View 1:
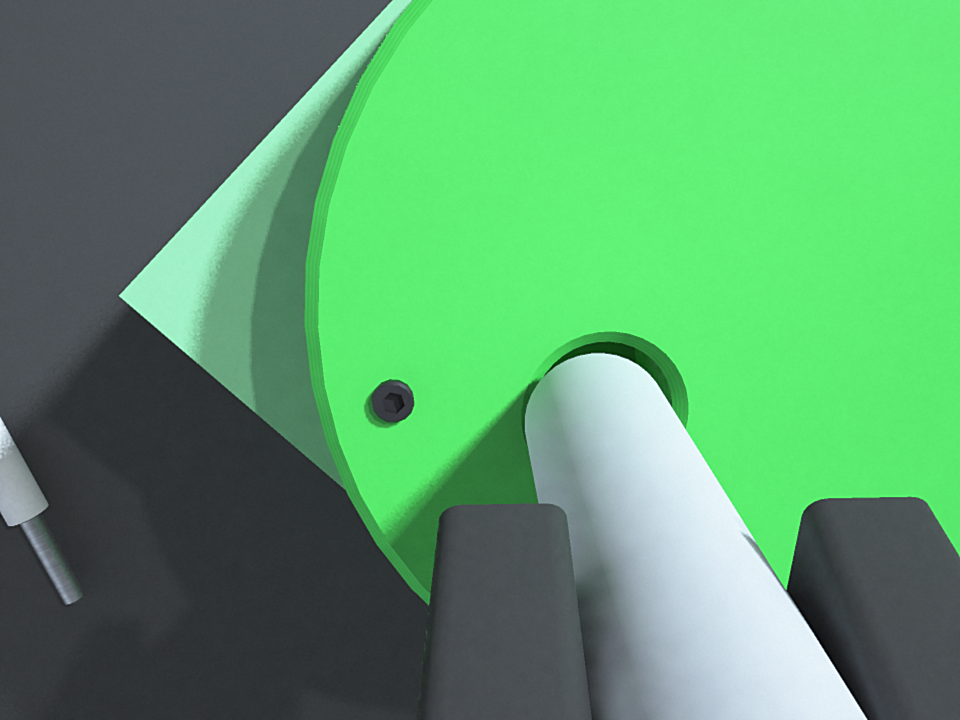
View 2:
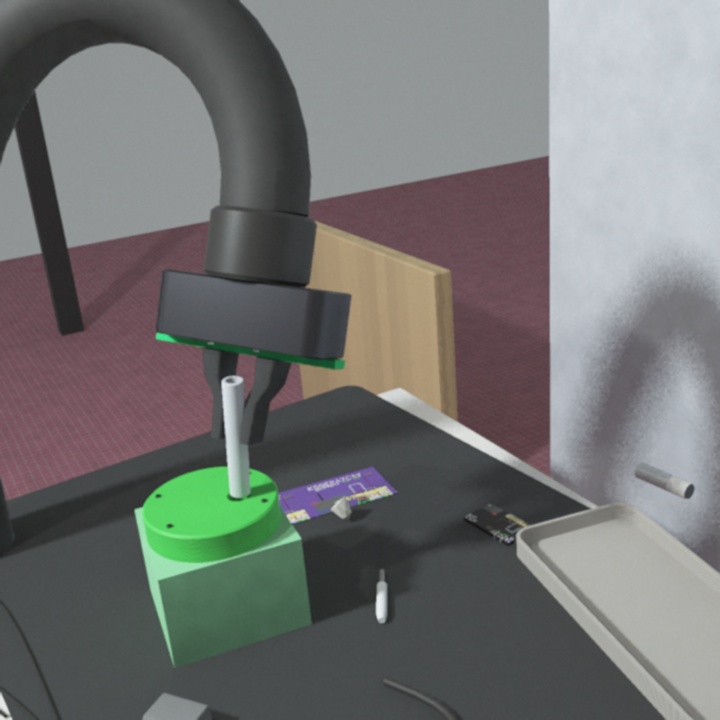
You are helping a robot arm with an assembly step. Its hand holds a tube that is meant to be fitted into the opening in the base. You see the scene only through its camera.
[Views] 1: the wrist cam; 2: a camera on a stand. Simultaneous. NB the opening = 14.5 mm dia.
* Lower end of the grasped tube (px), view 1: (596, 422)
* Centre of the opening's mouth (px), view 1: (605, 414)
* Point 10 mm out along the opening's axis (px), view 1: (627, 445)
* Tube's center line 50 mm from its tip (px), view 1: (699, 688)
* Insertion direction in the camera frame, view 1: [-0.10, -0.23, 0.97]
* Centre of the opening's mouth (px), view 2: (239, 495)
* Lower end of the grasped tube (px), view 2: (240, 492)
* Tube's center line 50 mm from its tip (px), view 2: (235, 427)
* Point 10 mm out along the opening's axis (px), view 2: (237, 482)
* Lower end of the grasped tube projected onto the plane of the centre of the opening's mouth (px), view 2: (240, 495)
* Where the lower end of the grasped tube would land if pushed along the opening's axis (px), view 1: (591, 415)
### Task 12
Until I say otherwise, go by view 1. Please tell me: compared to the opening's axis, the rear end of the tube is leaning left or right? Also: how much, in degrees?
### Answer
Left, 4°
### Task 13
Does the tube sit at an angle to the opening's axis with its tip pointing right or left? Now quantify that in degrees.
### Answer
Right, 4°
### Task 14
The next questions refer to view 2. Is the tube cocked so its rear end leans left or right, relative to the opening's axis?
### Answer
Right
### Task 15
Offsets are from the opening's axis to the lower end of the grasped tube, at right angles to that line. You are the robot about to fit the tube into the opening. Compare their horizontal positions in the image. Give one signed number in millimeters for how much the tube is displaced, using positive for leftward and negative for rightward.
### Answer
-1 mm
